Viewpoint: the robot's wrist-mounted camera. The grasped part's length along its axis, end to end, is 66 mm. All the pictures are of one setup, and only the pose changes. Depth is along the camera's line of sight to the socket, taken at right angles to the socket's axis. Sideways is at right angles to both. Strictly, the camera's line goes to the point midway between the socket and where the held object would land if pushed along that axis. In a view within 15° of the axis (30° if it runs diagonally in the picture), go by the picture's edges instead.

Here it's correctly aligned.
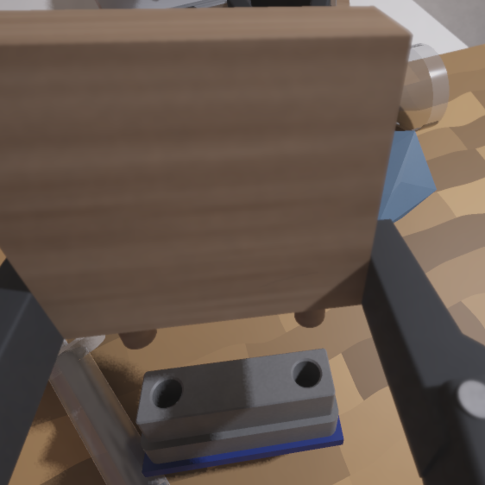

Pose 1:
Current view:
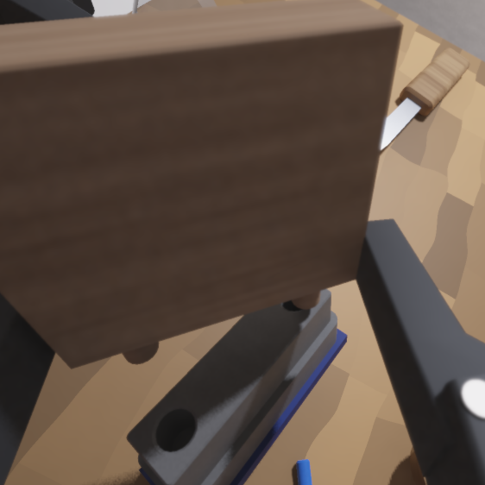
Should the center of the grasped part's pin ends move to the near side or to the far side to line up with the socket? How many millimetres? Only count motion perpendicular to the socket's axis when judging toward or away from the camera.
Near side, 7.1 mm
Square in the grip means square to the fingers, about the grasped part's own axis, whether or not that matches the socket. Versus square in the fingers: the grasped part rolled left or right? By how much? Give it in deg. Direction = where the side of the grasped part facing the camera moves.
Right, 12°
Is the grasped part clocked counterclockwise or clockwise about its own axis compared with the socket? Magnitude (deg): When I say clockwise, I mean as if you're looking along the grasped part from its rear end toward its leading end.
Clockwise, 31°
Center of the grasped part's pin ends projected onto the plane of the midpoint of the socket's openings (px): [231, 330]
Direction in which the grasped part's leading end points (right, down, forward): [-0.01, 0.73, 0.68]

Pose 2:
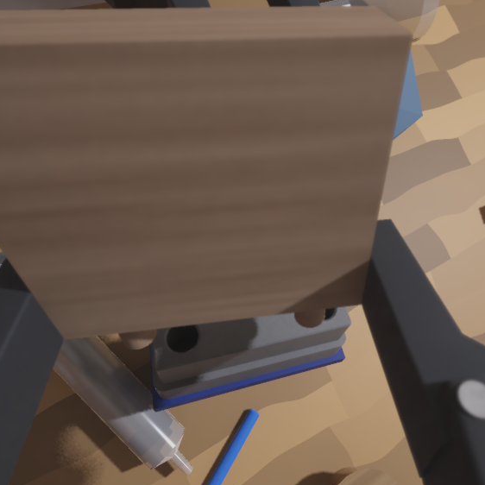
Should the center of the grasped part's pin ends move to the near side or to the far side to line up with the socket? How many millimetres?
Far side, 7.2 mm
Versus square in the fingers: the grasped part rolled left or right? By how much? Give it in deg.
0°
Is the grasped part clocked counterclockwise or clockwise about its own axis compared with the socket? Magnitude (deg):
Clockwise, 9°
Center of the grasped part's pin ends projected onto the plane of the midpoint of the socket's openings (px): [226, 343]
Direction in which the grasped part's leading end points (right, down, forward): [-0.02, 0.77, 0.64]

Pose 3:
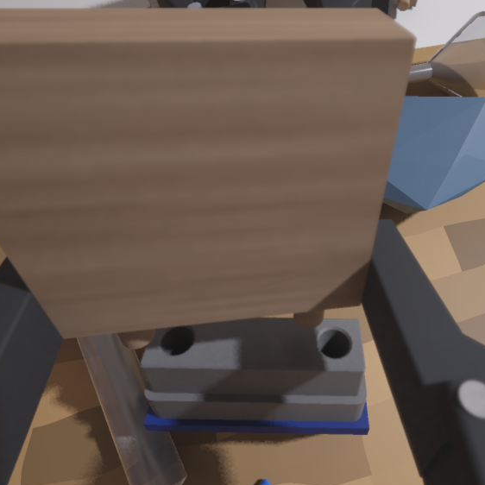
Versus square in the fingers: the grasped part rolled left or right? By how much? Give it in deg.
0°
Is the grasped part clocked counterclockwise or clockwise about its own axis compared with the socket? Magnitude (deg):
Counterclockwise, 9°
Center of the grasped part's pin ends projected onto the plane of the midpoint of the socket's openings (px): [229, 342]
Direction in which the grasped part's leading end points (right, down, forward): [-0.03, 0.77, 0.64]

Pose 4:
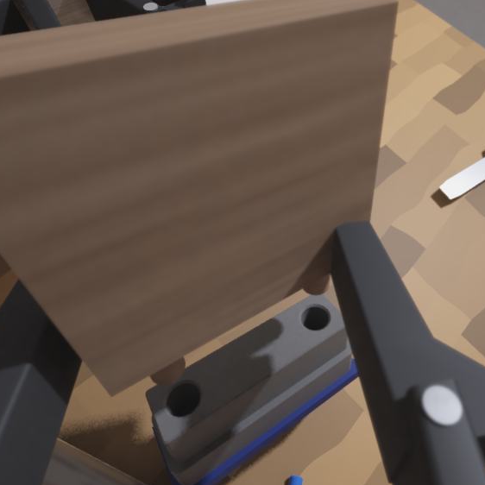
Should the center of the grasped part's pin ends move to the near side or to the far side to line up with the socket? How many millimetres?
Far side, 0.2 mm
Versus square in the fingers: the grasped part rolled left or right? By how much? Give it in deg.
Right, 26°
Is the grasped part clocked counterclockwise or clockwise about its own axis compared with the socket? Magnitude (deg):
0°
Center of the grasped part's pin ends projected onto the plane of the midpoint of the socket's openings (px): [255, 354]
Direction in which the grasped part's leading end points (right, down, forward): [0.02, 0.77, 0.64]

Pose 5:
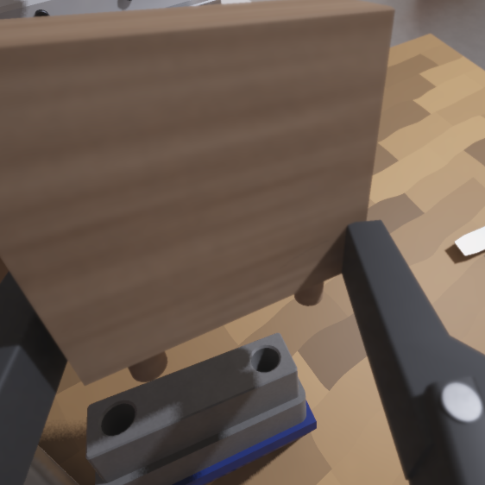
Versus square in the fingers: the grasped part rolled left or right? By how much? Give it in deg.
Right, 21°
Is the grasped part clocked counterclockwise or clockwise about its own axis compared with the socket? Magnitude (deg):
Counterclockwise, 6°
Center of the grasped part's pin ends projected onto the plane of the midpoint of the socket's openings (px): [247, 384]
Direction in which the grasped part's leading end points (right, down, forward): [0.00, 0.80, 0.59]

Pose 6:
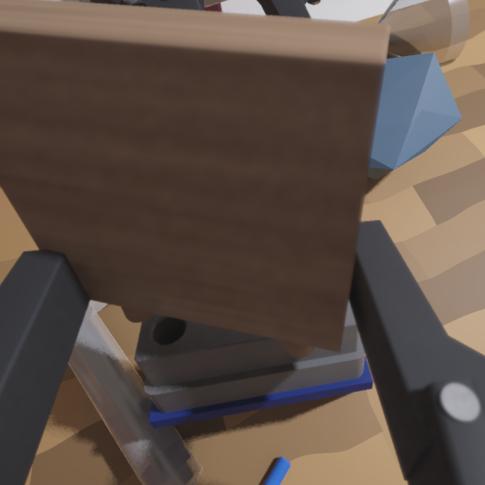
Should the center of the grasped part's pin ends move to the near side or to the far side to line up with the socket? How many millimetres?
Far side, 2.2 mm
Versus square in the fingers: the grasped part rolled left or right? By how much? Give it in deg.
Left, 21°
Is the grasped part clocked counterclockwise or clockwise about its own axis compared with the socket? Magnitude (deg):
Clockwise, 21°
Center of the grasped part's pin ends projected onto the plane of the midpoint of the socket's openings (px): [220, 333]
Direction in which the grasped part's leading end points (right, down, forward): [-0.02, 0.77, 0.64]

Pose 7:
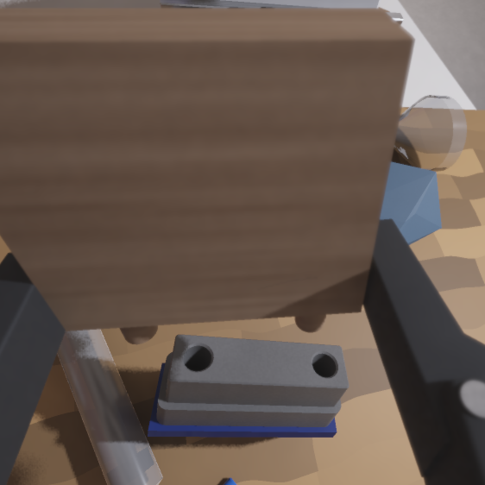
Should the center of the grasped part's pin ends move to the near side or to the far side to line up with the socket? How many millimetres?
Far side, 11.0 mm
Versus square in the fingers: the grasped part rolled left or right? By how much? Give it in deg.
Left, 4°
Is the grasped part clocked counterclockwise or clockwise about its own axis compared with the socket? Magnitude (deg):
0°
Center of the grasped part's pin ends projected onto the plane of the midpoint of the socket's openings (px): [212, 381]
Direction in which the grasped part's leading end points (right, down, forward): [-0.02, 0.77, 0.64]
